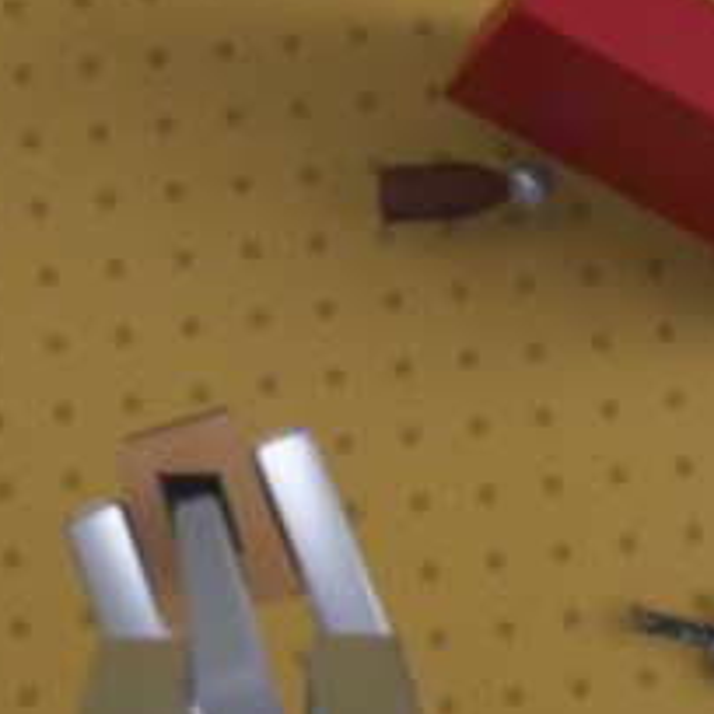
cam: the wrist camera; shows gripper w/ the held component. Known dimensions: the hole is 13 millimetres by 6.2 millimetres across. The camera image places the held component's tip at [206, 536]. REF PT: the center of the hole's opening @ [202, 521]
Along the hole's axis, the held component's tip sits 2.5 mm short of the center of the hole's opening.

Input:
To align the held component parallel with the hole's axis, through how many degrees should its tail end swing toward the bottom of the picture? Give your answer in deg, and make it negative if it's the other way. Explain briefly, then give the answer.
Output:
Leading end at [206, 536]
30 mm back along its center line: [228, 635]
If it were straight, that would be at [209, 572]
The difference has a component of 63.9 px toward the bottom of the picture
At about 10.69 px/mm, that's 63.9 / 10.69 = 6.0 mm
Its tail end leans asin(6.0 / 30) = 12° that way, so its leading end points toward the top of the picture
=> -12

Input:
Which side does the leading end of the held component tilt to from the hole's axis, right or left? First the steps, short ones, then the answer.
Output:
Leading end at [206, 536]
30 mm back along its center line: [228, 635]
If it were straight, that would be at [209, 572]
The difference has a component of 19.1 px right
At about 10.61 px/mm, that's 19.1 / 10.61 = 1.8 mm
Its tail end leans asin(1.8 / 30) = 3° that way, so its leading end points left
=> Left

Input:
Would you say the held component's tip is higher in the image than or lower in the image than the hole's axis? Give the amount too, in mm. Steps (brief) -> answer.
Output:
Leading end at [206, 536], hole at [202, 521]
Gap along the axis ≈ 2.5 mm
Pushed straight in, it lands at [206, 533]
Its miss has a component of 12.3 px toward the bottom of the picture
Scale that way ≈ 8.52 px/mm
Offset = 12.3 / 8.52 = 1.4 mm
=> Lower, 1.4 mm
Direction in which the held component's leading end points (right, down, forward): [-0.12, -0.15, 0.98]
